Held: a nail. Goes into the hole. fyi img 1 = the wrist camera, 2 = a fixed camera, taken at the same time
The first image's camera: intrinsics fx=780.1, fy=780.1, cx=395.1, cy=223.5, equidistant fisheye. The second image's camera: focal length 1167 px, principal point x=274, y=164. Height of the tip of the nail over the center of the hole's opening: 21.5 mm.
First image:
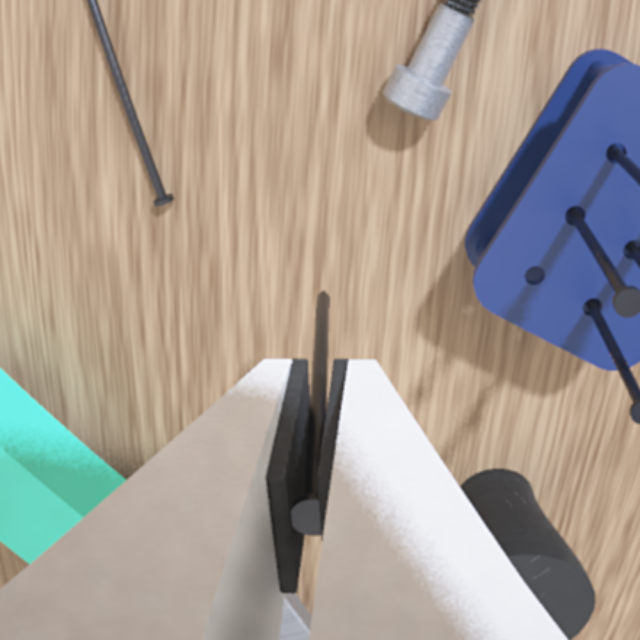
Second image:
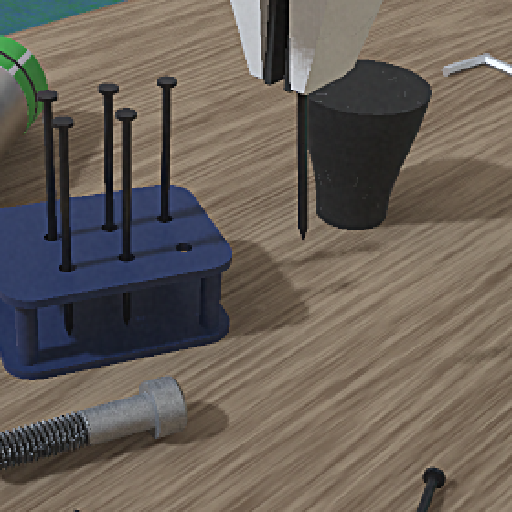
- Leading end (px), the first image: x=323, y=290
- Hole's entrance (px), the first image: x=534, y=275
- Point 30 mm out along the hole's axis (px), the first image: x=564, y=352
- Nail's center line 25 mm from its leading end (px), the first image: x=320, y=363
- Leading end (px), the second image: x=303, y=240
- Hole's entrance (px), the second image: x=183, y=247
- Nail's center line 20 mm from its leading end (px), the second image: x=302, y=155
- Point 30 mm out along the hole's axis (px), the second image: x=186, y=136
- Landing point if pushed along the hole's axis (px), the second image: x=296, y=323
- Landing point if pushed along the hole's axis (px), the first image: x=333, y=242

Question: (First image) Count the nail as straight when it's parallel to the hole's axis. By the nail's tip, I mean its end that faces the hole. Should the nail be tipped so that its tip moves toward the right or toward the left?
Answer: Its tip should move toward the right.

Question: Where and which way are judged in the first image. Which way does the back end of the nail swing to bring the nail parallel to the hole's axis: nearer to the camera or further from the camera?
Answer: Further

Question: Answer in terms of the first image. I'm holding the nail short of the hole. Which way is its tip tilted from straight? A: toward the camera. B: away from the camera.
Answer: B

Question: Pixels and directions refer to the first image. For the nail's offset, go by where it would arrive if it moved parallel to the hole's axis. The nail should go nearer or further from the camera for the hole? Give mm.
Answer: Further, 12.0 mm.
